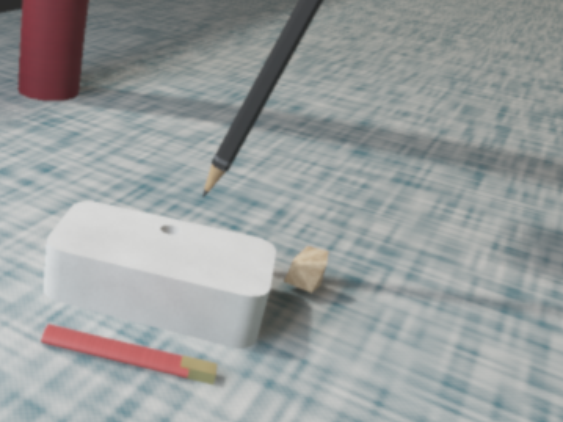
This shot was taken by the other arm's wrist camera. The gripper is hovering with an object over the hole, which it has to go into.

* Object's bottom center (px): [202, 197]
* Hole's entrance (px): [170, 229]
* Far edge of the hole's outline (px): [171, 225]
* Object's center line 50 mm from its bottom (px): [261, 89]
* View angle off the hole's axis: 63°
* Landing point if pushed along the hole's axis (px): [199, 214]
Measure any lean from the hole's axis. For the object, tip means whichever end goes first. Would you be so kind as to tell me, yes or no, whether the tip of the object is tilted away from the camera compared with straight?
No
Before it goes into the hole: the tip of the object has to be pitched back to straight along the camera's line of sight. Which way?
Away from the lens
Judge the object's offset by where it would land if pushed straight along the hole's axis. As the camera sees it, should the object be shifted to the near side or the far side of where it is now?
the near side
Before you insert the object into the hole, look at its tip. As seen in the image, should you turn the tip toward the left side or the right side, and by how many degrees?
The right side, 17 degrees
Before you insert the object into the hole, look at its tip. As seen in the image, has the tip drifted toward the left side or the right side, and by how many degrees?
The left side, 17 degrees
